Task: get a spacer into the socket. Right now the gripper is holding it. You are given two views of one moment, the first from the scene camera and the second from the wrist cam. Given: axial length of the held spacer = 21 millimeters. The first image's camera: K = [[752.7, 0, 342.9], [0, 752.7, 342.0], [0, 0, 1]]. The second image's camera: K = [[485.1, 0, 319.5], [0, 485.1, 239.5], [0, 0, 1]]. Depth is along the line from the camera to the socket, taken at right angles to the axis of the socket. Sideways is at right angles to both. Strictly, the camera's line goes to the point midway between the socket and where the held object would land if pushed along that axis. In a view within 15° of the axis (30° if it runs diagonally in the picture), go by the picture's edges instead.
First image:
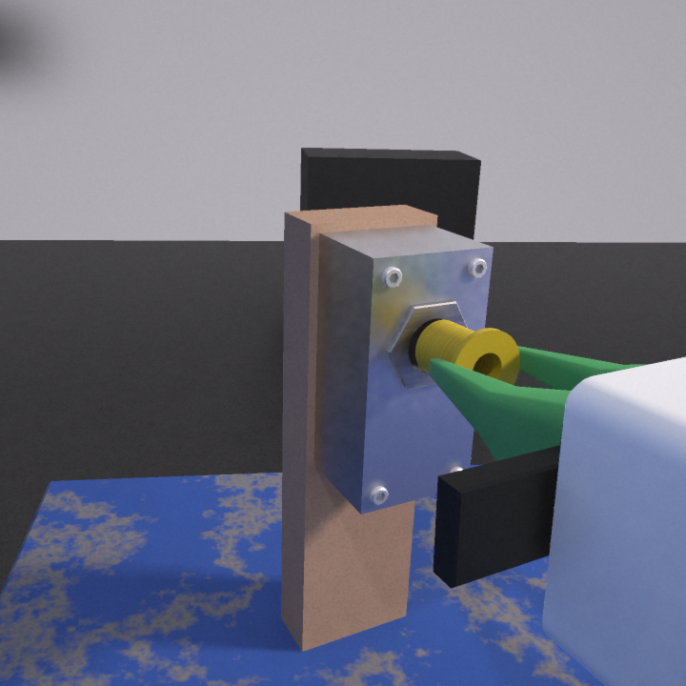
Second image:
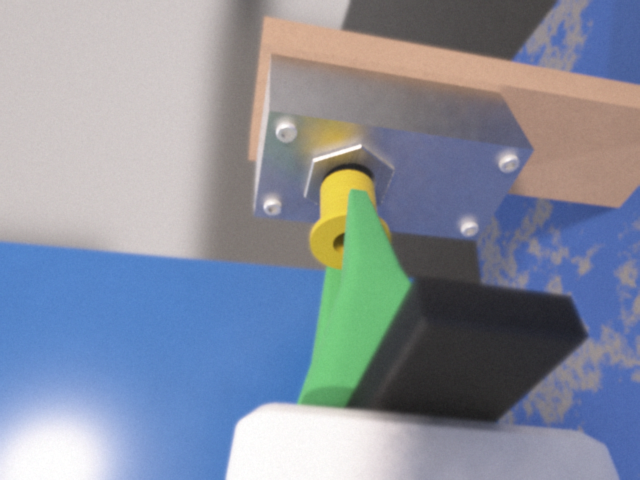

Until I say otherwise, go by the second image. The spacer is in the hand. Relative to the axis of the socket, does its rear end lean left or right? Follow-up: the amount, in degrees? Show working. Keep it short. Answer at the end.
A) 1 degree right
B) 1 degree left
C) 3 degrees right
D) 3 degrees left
Leading end at (347,191)
10 mm back along its center line: (348,214)
If it were straight, that would be at (350,215)
The difference has a component of 1.9 px left
At about 3.59 px/mm, that's 1.9 / 3.59 = 0.5 mm
Its rear end leans asin(0.5 / 10) = 3° that way, so its leading end points right
Answer: D
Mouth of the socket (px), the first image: (432,346)
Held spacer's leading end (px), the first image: (439,347)
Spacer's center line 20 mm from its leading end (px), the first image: (484,369)
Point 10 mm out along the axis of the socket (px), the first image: (453,358)
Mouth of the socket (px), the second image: (348,184)
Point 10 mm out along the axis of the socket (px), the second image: (352,207)
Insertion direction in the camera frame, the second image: [-0.05, -0.73, 0.68]
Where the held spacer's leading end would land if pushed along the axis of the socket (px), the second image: (346,184)
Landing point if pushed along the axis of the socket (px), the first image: (432,343)

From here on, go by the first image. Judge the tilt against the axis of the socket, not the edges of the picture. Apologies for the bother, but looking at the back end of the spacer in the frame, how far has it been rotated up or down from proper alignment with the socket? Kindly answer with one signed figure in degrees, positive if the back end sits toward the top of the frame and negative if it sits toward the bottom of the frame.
+3°

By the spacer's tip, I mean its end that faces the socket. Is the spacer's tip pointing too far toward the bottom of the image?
Yes

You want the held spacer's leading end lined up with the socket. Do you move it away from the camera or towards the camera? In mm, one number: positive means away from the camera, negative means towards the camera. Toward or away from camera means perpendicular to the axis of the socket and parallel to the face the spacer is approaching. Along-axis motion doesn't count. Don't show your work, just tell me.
0.4
